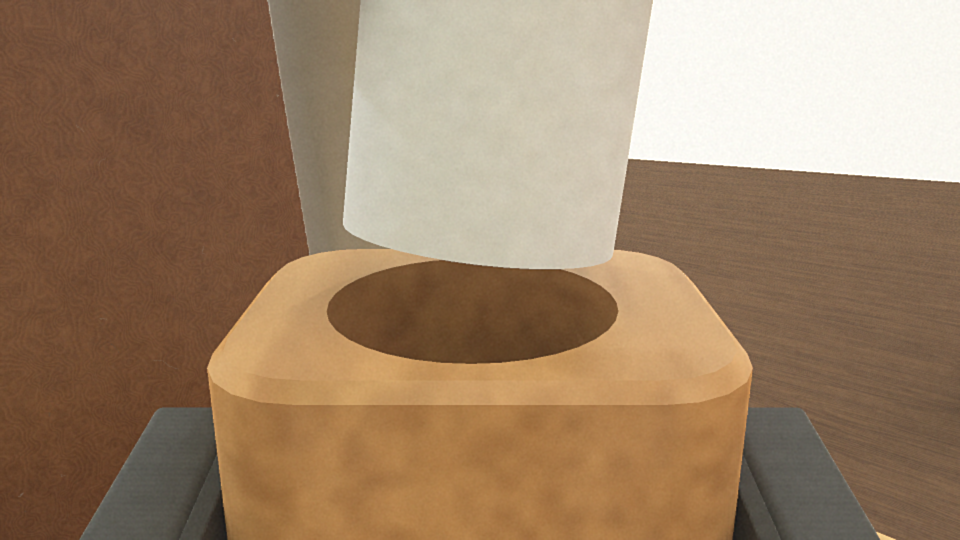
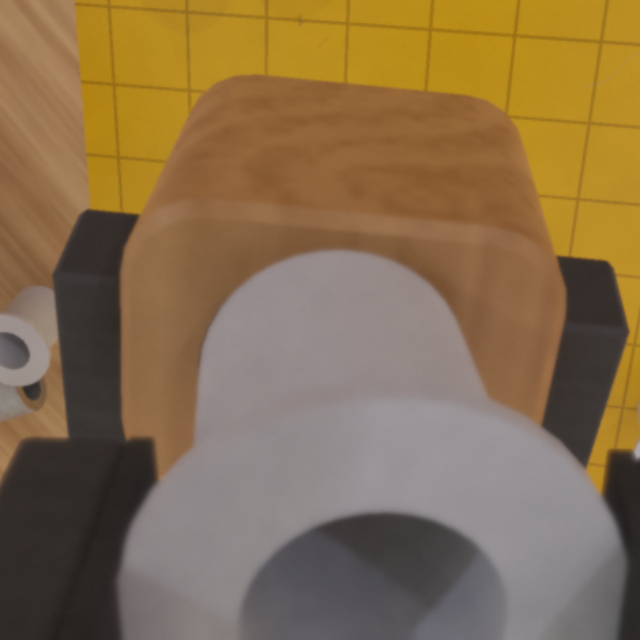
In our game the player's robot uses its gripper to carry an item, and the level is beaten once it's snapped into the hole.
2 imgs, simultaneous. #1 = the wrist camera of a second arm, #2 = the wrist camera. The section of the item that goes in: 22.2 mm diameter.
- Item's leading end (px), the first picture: [478, 235]
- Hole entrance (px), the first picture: [472, 302]
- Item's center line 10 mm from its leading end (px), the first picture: [492, 113]
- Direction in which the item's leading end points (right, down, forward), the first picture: [-0.12, 0.97, 0.22]
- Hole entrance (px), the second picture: [327, 378]
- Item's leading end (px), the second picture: [333, 373]
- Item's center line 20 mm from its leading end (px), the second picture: [356, 517]
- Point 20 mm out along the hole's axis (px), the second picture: [312, 531]
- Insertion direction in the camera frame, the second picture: [0.05, -0.47, 0.88]
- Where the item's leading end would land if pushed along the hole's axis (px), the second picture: [335, 344]
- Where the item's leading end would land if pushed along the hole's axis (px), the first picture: [478, 287]
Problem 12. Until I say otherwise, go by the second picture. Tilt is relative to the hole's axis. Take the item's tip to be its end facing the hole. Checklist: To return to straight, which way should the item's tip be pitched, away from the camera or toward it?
The tip should be pitched 5.4° toward the camera.
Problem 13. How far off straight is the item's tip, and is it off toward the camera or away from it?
5.4°, away from the camera
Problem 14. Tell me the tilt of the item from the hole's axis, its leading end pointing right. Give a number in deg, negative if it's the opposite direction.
-6.8
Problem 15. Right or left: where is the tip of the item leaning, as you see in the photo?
left
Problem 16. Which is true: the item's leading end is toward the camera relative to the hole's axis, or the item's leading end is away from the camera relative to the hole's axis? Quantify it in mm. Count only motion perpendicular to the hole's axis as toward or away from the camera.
3.6 mm toward
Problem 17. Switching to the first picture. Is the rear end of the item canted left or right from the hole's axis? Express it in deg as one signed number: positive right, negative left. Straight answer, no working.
6.7
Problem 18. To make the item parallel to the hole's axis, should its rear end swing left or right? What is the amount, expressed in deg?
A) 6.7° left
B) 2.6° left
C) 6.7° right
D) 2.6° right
A
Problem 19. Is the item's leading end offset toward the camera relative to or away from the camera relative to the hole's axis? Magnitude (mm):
3.6 mm away
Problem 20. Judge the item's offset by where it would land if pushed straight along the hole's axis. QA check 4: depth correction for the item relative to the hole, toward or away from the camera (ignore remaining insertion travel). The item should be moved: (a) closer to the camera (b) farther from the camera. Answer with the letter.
a
